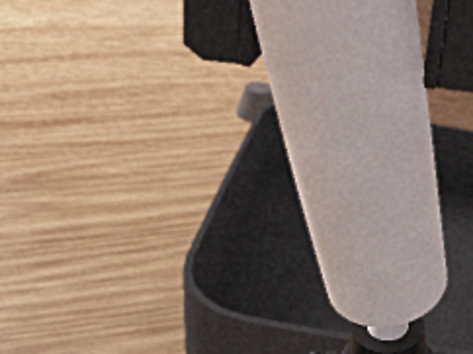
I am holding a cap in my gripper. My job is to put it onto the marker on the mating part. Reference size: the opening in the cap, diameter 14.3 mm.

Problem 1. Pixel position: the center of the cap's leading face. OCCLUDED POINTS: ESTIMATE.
x=387, y=281

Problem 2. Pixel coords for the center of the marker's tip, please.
x=387, y=300

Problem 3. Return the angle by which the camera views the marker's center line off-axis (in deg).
47

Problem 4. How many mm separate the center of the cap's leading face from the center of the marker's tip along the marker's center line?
6 mm

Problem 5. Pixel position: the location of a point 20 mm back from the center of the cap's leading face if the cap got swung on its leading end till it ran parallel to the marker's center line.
x=387, y=169

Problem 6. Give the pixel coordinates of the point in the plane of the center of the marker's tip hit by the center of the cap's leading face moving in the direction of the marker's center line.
x=387, y=309

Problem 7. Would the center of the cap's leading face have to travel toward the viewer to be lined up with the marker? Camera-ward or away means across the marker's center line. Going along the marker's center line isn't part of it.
No

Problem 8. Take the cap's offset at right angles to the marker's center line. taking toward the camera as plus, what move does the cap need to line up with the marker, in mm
-2 mm

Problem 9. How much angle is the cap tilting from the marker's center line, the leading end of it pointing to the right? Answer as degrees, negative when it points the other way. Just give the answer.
+8

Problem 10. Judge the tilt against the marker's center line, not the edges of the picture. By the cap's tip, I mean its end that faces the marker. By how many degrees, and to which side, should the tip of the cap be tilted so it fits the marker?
8° to the left

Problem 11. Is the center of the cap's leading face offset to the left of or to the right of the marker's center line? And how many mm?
0 mm

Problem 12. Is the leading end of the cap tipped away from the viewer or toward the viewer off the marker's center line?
Away

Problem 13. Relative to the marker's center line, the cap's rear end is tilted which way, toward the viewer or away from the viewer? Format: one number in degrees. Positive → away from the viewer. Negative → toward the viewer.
-5
